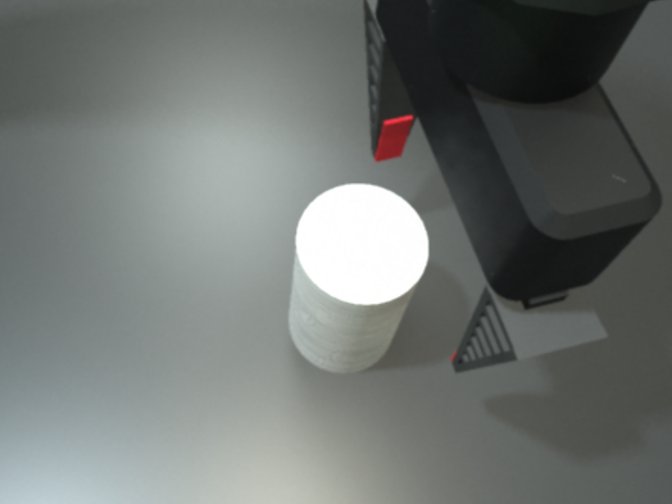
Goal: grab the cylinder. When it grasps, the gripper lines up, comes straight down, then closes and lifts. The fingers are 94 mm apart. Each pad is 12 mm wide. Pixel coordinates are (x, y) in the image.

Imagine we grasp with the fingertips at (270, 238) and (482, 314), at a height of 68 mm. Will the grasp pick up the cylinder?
Yes.
